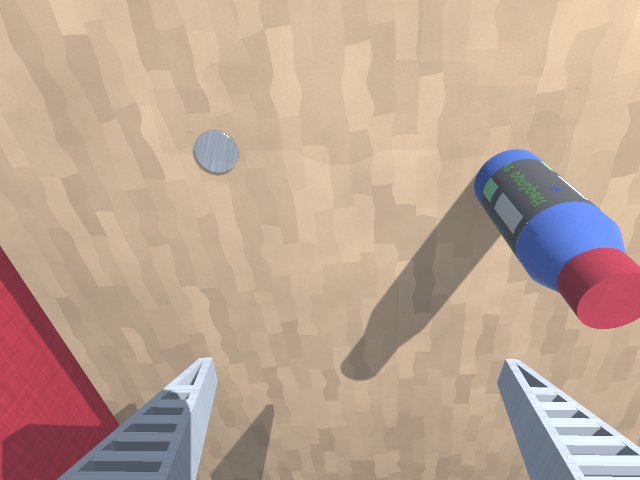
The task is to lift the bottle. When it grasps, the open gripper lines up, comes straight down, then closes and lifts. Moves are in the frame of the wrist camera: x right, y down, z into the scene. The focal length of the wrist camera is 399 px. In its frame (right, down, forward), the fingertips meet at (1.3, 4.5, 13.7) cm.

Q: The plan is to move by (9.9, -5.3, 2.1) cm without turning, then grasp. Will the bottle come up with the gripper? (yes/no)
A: no

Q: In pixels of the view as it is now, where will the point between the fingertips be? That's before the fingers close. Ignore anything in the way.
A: (600, 218)

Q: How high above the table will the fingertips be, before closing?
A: 8.1 cm

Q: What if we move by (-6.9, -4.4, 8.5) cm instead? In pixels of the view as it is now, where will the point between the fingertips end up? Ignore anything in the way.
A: (218, 240)

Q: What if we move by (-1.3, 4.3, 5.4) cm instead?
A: (319, 423)
